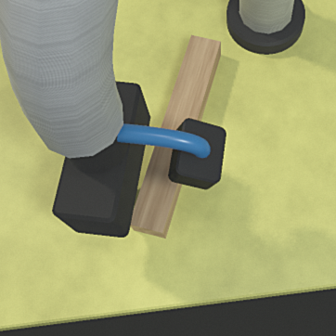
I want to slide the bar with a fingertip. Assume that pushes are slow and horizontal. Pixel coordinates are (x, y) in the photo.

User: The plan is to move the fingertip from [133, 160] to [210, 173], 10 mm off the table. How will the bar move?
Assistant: It slides, and turns counterclockwise by about 35° (seen from above).
